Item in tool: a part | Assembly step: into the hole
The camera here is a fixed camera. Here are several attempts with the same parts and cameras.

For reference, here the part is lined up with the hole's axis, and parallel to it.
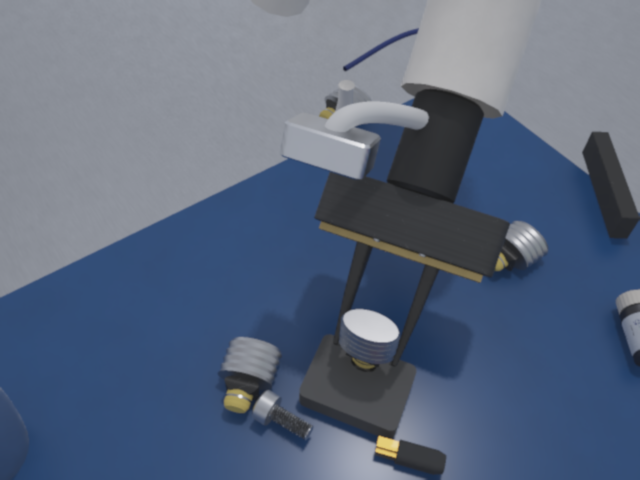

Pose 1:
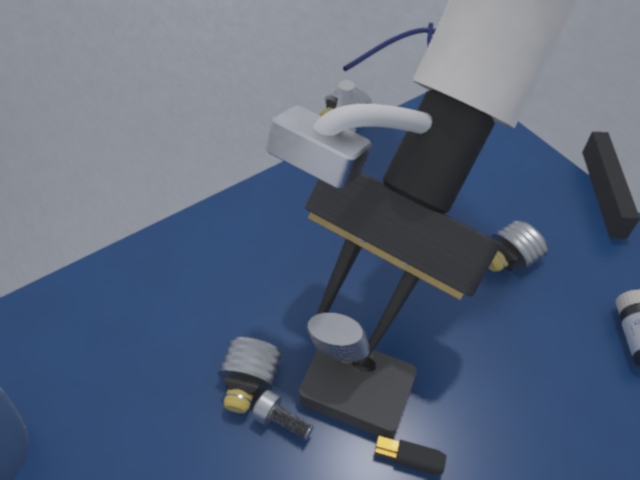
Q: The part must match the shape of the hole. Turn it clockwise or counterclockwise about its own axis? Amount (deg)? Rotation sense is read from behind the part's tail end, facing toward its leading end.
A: clockwise, 3°
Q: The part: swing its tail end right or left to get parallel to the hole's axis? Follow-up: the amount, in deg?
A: right, 11°
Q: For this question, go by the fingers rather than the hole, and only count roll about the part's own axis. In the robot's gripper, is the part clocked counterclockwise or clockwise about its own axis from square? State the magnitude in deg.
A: counterclockwise, 13°
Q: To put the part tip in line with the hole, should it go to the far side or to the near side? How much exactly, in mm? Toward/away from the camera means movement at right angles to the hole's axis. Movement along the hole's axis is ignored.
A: near side, 1 mm

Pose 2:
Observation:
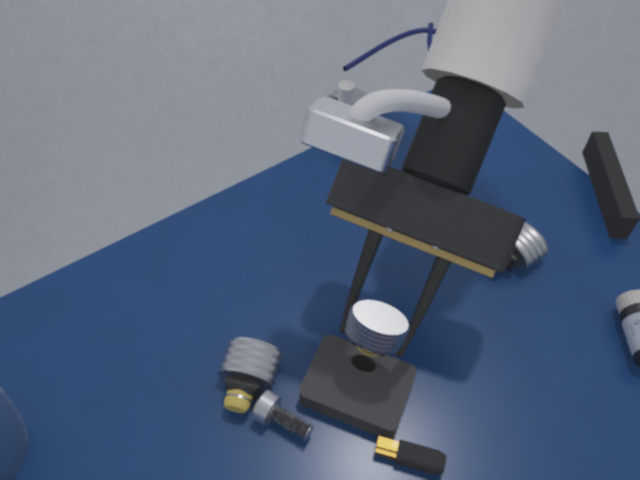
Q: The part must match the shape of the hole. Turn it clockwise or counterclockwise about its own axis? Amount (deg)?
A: clockwise, 1°
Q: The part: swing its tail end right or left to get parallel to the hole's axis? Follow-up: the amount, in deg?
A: left, 5°
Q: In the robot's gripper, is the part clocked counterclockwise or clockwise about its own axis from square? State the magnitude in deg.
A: counterclockwise, 1°
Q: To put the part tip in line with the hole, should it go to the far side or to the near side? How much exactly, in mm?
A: near side, 6 mm

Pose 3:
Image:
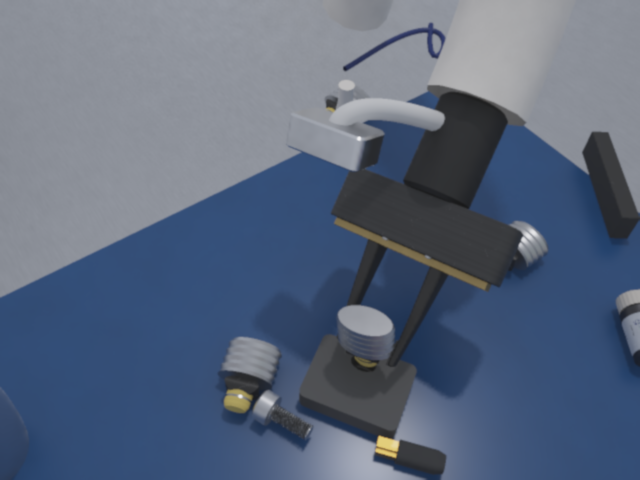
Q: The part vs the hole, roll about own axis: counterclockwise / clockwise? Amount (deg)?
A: clockwise, 2°
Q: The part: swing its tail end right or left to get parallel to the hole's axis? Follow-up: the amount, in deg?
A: right, 7°
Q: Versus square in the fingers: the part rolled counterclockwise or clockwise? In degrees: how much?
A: counterclockwise, 10°
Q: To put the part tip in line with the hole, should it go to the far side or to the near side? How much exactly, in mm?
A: near side, 1 mm

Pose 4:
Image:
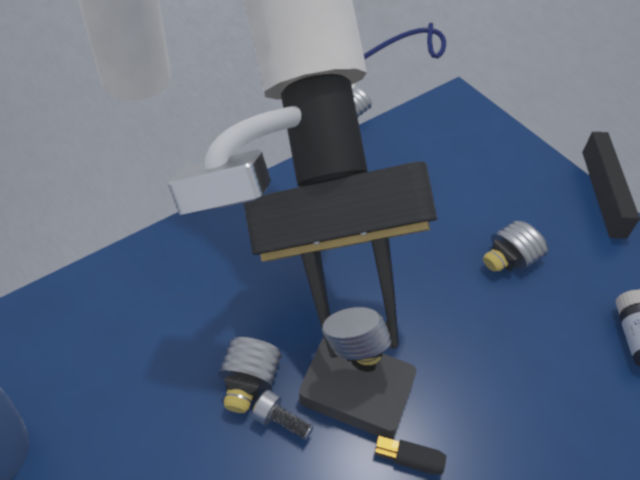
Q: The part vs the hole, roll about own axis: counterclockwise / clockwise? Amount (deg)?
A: counterclockwise, 22°
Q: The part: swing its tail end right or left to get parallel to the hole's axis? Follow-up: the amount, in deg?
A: right, 19°
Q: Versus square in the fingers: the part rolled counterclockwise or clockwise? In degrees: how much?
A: 0°
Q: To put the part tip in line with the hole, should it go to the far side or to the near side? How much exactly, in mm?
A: far side, 4 mm

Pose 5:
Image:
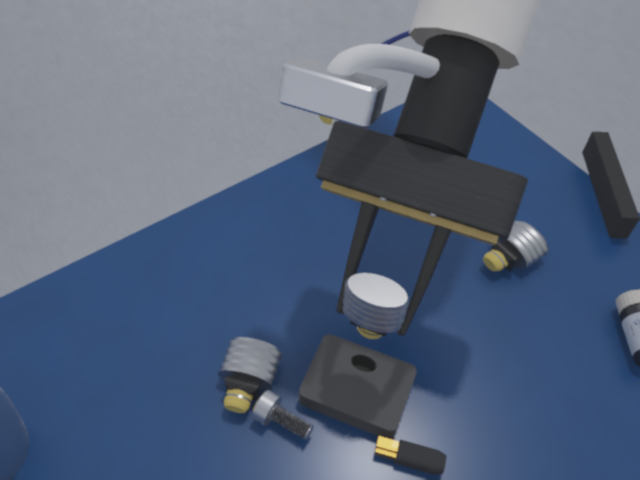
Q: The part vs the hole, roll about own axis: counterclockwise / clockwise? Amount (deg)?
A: 0°
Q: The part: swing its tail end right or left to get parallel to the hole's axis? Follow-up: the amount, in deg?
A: 0°
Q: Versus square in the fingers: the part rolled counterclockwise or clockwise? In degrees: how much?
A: 0°
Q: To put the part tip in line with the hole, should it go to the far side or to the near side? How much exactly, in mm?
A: 0 mm

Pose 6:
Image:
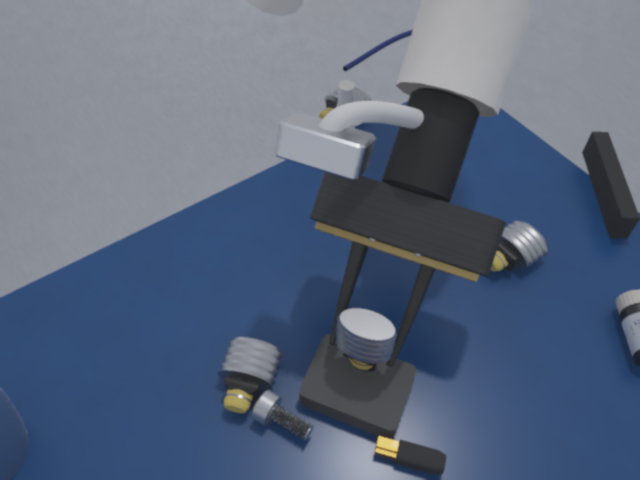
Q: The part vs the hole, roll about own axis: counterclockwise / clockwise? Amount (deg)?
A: 0°
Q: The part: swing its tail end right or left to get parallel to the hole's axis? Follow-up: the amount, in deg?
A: right, 1°
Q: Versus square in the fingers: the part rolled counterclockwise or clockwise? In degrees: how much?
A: 0°
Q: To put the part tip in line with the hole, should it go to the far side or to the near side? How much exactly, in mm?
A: far side, 2 mm

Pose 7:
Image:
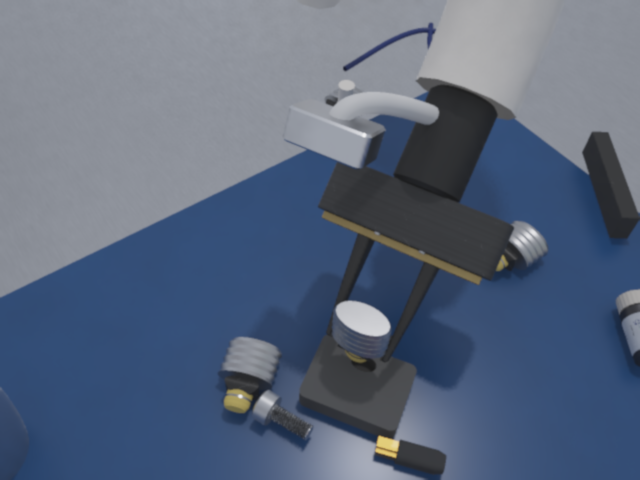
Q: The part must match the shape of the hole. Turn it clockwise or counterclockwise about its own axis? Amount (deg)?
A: counterclockwise, 6°
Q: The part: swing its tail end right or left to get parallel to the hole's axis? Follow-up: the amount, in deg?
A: 0°
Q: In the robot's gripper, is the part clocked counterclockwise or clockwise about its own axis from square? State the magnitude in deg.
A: 0°
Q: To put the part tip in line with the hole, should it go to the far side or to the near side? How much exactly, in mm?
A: near side, 1 mm
